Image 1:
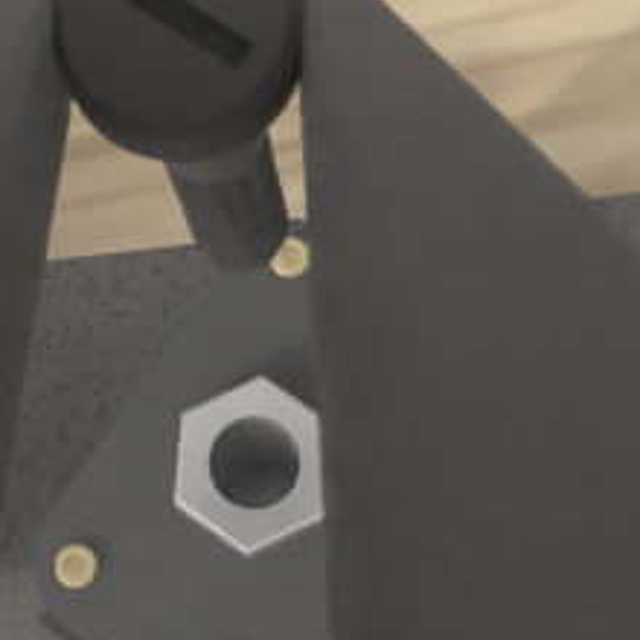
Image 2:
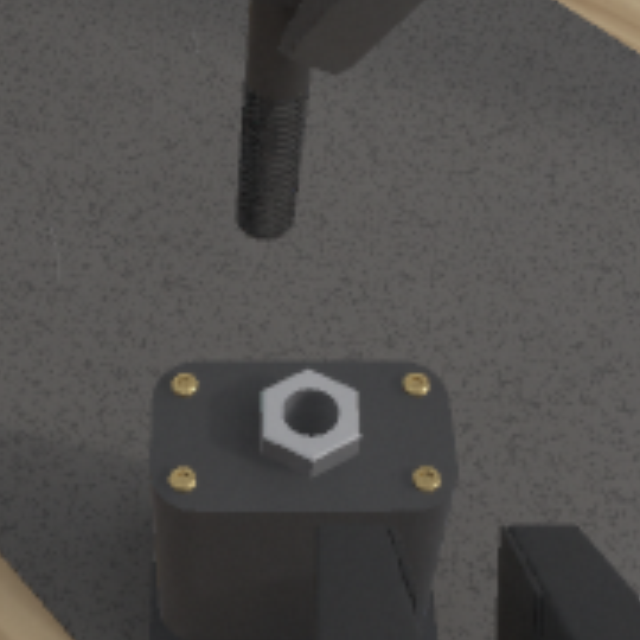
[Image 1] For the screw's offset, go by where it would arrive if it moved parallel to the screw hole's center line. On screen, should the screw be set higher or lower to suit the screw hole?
lower
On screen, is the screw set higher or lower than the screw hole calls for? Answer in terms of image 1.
higher
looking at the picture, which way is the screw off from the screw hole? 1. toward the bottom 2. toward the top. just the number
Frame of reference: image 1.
2
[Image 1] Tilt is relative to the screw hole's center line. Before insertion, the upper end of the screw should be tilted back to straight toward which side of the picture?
Right
